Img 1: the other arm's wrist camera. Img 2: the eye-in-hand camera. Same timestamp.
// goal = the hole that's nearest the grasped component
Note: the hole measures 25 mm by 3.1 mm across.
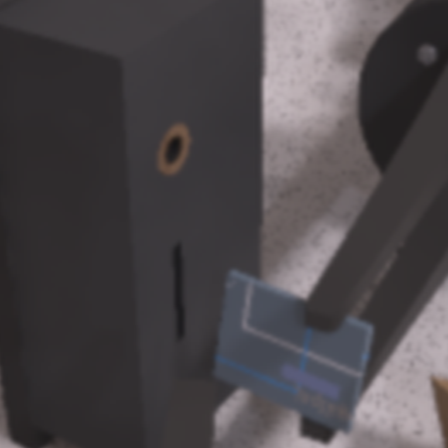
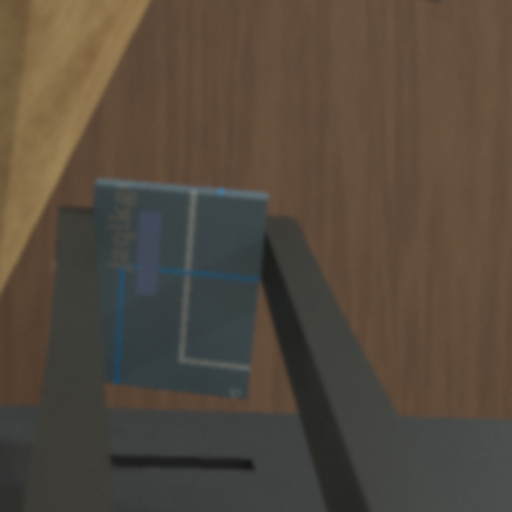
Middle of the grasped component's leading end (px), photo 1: (222, 323)
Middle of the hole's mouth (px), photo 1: (179, 293)
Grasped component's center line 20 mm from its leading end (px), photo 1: (307, 359)
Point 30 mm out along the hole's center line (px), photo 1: (303, 342)
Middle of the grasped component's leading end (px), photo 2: (166, 387)
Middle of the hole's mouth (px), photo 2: (172, 462)
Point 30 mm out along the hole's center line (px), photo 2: (190, 284)
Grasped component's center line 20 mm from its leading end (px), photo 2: (175, 266)
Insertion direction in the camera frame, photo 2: [-0.05, 0.94, 0.35]
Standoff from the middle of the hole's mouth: 1.2 cm
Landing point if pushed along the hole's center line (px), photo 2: (160, 455)
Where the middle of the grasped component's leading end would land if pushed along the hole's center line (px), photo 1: (174, 304)
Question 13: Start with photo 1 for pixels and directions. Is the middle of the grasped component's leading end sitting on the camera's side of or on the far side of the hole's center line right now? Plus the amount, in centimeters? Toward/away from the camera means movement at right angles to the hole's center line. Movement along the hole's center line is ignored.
0.0 cm
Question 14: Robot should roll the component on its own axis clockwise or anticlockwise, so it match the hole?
anticlockwise
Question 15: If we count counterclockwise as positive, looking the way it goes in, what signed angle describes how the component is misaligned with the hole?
-12°
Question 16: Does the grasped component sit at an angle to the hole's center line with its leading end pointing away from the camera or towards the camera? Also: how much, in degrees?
1° towards
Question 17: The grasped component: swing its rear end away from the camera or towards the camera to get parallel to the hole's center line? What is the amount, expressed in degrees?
1° towards
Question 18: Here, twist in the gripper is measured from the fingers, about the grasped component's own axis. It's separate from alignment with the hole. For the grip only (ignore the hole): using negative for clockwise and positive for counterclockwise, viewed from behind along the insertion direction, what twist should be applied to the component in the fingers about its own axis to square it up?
11°
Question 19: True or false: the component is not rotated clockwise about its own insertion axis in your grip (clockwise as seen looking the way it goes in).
False
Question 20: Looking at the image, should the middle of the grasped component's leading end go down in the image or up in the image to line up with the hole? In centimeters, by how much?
0.2 cm up
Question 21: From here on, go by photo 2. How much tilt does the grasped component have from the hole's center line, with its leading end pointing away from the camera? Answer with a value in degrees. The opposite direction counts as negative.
0
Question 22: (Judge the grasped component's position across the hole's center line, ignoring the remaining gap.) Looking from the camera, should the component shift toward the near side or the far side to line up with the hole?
Near side
